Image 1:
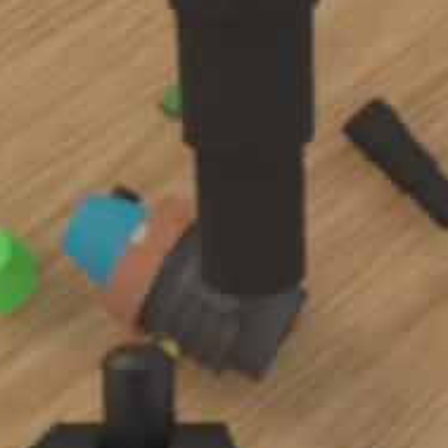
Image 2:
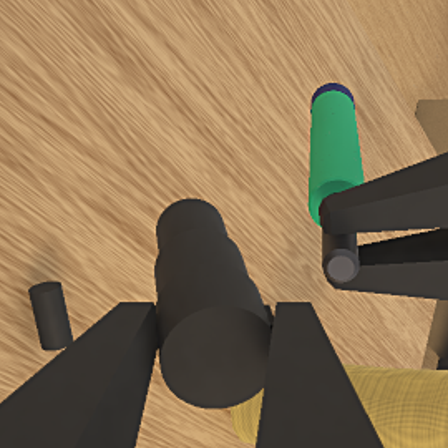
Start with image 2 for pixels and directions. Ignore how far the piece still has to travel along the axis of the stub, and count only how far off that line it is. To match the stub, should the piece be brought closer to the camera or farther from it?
Farther
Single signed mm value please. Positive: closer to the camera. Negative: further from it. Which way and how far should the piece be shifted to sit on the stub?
-5
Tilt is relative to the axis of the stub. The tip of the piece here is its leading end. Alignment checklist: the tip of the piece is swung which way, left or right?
left
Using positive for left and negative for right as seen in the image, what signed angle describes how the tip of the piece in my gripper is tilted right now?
13°
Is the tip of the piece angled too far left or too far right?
Too far left
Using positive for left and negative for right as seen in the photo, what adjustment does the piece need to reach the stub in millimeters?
-32 mm
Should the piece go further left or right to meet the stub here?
right
